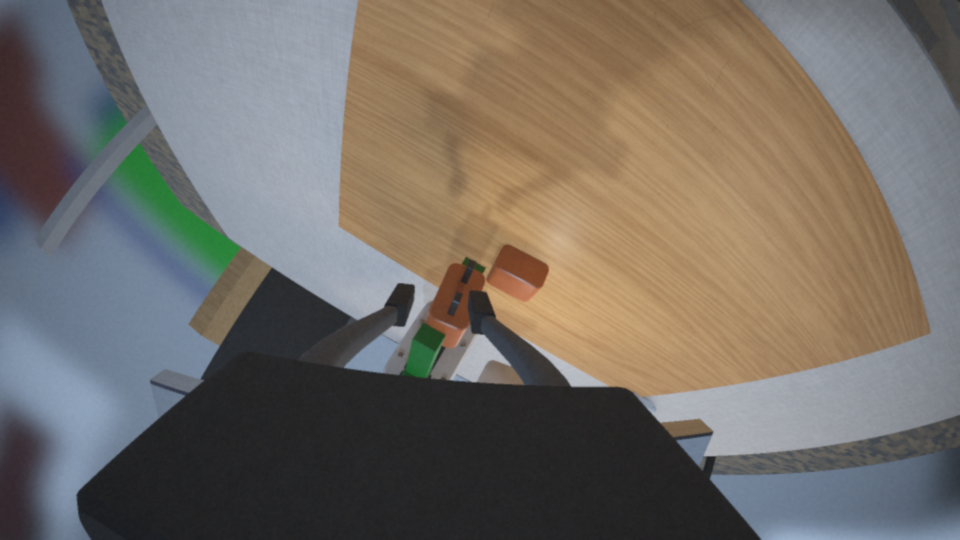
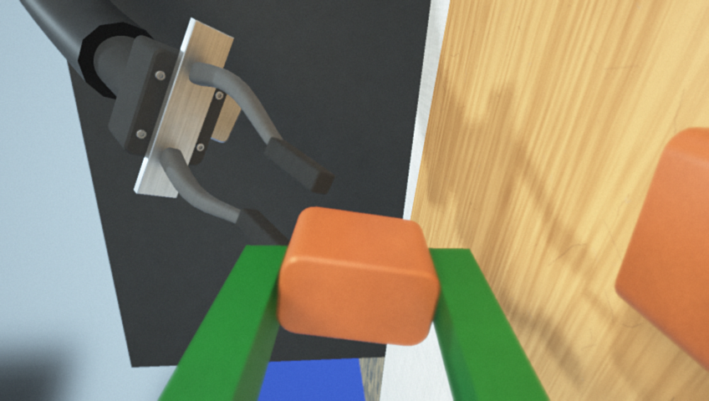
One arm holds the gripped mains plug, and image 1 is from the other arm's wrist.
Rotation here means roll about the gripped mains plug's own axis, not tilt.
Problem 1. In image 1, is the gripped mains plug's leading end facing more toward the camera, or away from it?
toward

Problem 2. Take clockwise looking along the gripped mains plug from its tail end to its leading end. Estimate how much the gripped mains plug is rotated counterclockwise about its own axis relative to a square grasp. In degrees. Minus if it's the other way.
-8

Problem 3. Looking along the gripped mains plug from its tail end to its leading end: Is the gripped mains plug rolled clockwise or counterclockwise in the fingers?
clockwise
